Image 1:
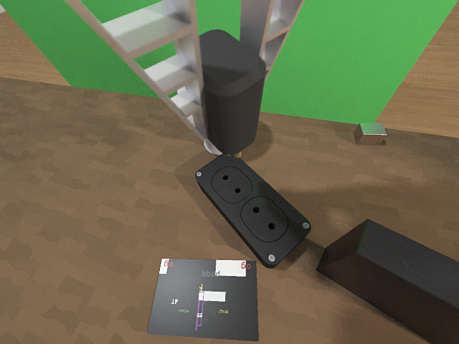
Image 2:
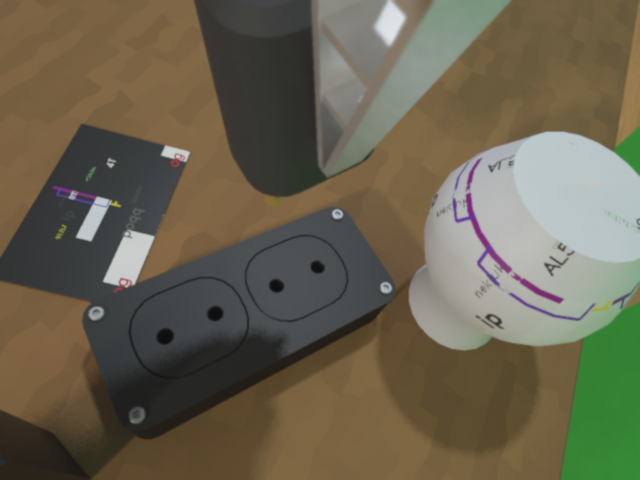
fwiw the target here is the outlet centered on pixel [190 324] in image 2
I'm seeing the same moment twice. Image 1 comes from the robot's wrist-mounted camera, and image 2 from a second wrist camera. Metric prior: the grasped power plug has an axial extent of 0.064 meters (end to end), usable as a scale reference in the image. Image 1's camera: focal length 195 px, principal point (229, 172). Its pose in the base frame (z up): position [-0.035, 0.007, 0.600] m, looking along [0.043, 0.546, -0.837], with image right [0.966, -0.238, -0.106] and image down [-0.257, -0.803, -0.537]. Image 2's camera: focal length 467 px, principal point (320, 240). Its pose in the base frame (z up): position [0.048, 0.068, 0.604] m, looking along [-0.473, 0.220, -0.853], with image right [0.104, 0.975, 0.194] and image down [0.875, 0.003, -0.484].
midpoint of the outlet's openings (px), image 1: (263, 217)
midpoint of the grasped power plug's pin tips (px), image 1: (228, 145)
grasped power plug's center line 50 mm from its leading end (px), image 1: (223, 85)
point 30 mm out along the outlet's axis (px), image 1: (265, 203)
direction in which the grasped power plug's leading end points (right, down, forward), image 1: [0.04, 0.39, 0.92]
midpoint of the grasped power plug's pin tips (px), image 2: (304, 185)
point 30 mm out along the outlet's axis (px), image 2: (186, 292)
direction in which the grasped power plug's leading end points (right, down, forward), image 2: [-0.02, 0.46, 0.89]
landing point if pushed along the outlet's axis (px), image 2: (276, 282)
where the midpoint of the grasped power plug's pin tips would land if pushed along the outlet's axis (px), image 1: (236, 190)
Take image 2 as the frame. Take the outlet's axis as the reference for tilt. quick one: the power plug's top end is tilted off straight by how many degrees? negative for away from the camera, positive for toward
+2°
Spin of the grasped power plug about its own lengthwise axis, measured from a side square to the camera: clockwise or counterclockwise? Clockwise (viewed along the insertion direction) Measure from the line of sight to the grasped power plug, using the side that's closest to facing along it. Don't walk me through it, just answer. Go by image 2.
counterclockwise
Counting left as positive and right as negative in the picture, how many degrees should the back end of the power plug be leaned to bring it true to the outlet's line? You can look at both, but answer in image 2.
-10°
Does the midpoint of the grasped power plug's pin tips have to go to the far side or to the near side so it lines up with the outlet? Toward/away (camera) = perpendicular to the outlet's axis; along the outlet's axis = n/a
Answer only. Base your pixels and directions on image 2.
near side
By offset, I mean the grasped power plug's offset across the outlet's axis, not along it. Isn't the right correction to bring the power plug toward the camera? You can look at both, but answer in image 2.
Yes
